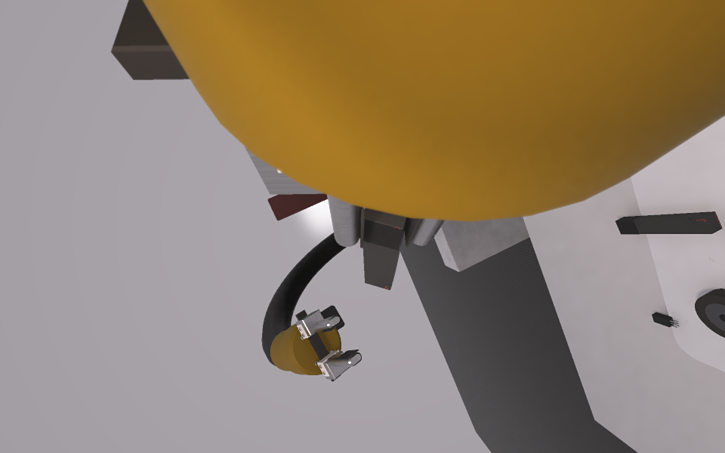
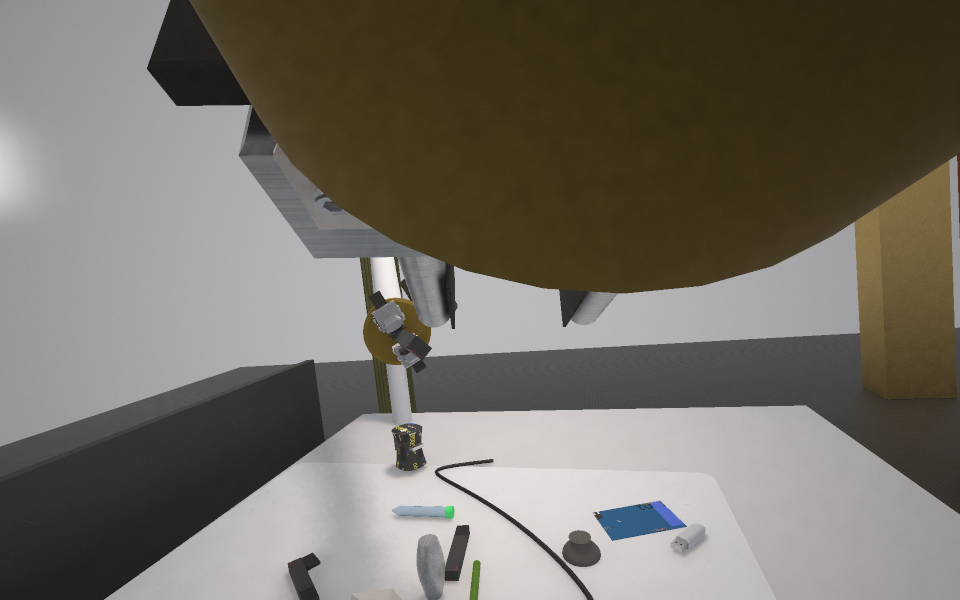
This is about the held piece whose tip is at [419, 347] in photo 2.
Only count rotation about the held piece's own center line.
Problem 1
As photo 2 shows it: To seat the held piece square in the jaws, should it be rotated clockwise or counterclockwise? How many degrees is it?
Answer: clockwise, 18 deg
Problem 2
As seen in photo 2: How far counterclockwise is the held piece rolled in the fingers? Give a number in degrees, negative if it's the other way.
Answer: +18
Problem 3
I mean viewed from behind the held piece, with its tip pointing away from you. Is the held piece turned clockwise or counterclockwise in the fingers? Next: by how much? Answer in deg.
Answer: clockwise, 18 deg
